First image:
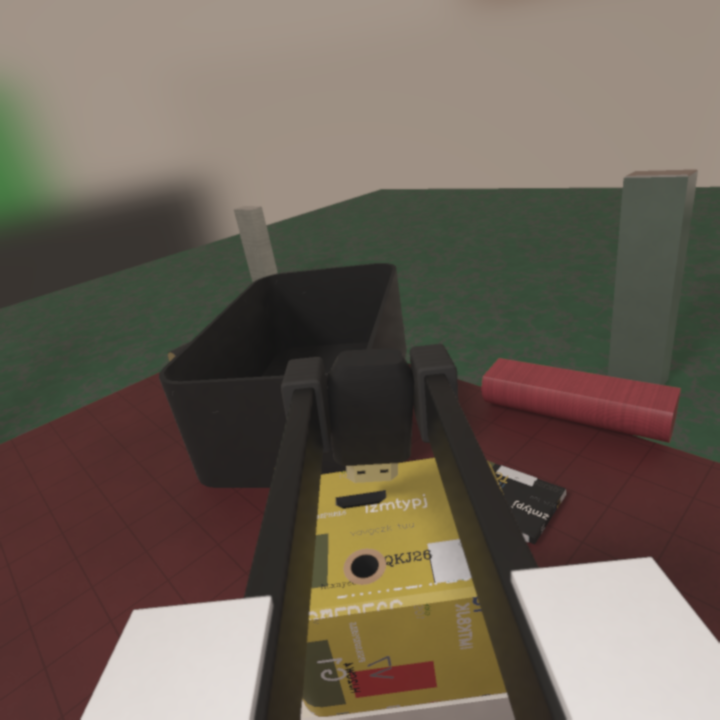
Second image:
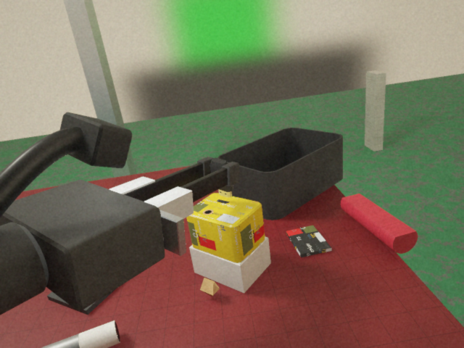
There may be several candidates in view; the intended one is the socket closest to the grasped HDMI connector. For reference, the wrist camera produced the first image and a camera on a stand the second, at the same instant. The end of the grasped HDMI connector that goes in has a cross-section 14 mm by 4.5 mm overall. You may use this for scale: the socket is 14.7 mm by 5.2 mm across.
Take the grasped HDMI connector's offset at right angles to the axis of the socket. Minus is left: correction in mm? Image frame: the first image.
-4.4 mm
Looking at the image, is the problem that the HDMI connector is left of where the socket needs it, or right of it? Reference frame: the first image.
It's right of it.
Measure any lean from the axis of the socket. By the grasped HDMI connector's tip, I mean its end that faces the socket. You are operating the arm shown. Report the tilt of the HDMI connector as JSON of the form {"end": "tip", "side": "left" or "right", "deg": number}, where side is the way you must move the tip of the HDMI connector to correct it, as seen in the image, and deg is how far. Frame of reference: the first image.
{"end": "tip", "side": "right", "deg": 6}
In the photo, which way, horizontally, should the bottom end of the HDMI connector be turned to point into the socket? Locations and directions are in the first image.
Right
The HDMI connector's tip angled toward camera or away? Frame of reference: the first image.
away
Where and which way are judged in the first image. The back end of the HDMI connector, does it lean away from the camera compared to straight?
No
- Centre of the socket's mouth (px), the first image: (360,499)
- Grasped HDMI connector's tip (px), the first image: (372,475)
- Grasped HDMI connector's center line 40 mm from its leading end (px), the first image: (370,358)
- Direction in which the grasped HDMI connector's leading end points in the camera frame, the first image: [0.03, 0.81, 0.58]
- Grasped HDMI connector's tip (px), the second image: (224,195)
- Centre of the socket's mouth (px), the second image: (222,201)
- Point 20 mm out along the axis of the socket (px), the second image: (219,183)
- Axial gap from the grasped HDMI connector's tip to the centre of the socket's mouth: 8.0 mm
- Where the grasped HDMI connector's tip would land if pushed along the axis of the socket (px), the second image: (226,202)
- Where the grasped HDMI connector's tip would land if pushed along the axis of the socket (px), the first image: (376,497)
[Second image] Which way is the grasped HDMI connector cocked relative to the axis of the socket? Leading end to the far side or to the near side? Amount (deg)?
Far side, 12°
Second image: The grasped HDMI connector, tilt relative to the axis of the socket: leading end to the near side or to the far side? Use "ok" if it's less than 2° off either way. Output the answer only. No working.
Far side
